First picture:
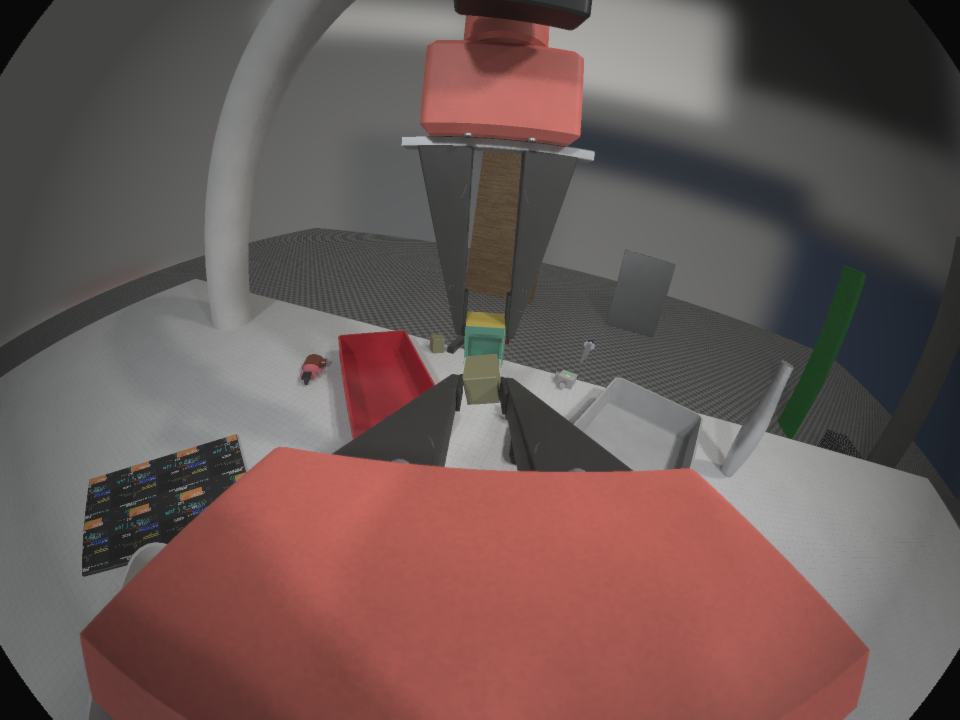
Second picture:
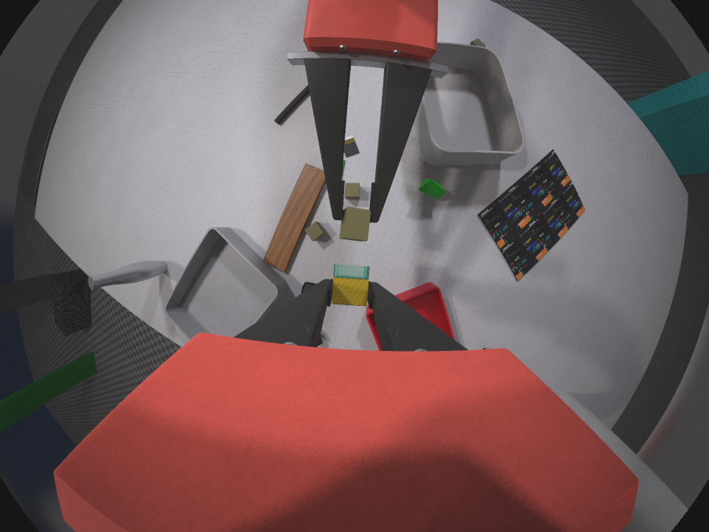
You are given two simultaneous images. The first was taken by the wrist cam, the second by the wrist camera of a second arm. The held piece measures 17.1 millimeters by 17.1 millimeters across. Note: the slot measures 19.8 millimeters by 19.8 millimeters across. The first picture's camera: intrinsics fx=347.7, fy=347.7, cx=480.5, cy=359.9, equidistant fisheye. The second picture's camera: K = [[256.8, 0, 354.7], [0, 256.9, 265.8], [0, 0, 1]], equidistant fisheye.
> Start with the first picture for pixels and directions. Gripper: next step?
Tilt the held piece's rear end 2° right and 3° away from the camera, pivoting on its leading end. Twist it 12° clockwise, as seen from its rear end. Shift the held piece 1.7 mm away from the camera. Then guide it straight in.
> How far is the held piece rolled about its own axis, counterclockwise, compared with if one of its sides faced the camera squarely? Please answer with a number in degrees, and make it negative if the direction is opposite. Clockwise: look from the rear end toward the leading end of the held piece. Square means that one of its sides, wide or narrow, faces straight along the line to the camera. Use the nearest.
13
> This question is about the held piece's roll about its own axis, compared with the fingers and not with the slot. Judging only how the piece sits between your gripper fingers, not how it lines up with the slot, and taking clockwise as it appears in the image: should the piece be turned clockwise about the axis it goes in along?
Yes
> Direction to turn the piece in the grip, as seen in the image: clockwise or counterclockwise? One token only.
clockwise
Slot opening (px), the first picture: [484, 351]
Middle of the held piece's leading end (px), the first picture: [483, 367]
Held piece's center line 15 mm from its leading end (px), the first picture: [482, 383]
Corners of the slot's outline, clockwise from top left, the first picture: [468, 336], [501, 338], [498, 365], [467, 363]
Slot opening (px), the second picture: [351, 265]
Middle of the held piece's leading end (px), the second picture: [353, 239]
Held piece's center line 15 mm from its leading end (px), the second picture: [355, 219]
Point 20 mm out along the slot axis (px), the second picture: [353, 237]
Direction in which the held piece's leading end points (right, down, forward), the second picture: [-0.11, 0.99, 0.05]
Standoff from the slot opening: 18.4 mm
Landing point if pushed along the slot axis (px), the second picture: [351, 265]
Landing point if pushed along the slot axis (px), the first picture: [484, 348]
